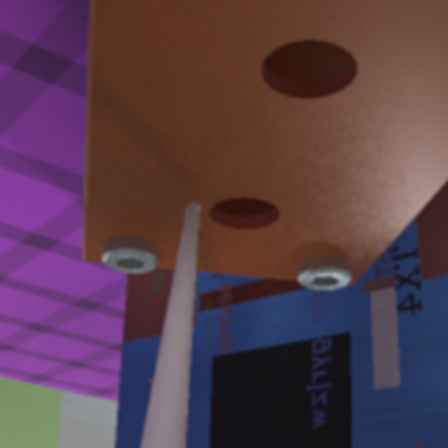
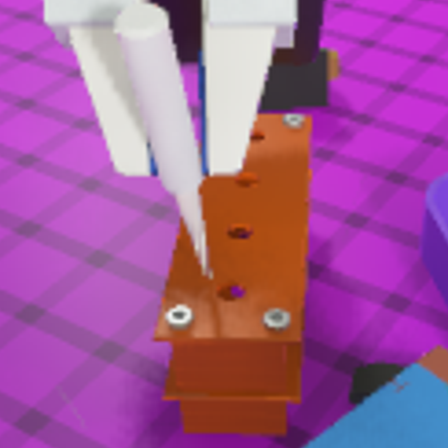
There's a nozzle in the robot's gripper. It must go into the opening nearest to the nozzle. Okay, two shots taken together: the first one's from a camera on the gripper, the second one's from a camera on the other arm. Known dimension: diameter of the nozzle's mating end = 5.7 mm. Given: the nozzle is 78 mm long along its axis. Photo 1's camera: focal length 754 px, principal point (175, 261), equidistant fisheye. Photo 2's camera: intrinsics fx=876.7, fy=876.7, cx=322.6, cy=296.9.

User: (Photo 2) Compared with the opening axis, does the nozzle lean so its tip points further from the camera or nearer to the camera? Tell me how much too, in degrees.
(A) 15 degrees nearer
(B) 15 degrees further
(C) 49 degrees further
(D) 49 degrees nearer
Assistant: B
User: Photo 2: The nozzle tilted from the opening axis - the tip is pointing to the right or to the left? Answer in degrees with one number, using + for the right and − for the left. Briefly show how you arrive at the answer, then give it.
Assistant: Tip at (208, 277)
50 mm back along its center line: (170, 132)
If it were straight, that would be at (190, 89)
The difference has a component of 22.9 px to the left
At about 5.08 px/mm, that's 22.9 / 5.08 = 4.5 mm
Its rear end leans asin(4.5 / 50) = 5° that way, so its tip points to the right
=> +5
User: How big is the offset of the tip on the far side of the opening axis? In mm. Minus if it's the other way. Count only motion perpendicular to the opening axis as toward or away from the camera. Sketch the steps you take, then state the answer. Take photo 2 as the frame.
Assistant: Photo 2: tip at (208, 277), opening at (230, 291)
Photo 1: tip at (193, 204), opening at (244, 214)
Let g be the gap along the axis, d the offset away from photo 2's camera, and s the offset to the right in photo 2
s ≈ -4.9 mm
In photo 2 it looks 3.7 mm out along the axis: 0.76 g + 0.65 d + 0.01 s = 3.7
In photo 1 it looks -0.8 mm out along the axis: 0.89 g - 0.45 d + 0.02 s = -0.8
Solving: g = 1.3 mm, d = 4.2 mm
=> +4.2
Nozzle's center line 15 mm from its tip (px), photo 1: (173, 364)
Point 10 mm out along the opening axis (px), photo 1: (243, 309)
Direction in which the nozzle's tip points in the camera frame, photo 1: [0.13, -0.98, 0.13]
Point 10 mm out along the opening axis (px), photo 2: (228, 258)
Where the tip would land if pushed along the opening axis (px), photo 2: (209, 281)
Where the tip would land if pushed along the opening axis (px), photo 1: (194, 192)
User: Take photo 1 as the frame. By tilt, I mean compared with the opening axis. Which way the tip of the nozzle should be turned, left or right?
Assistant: It should be turned to the left.
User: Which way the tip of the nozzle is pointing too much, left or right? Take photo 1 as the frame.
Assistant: It points too much to the right.
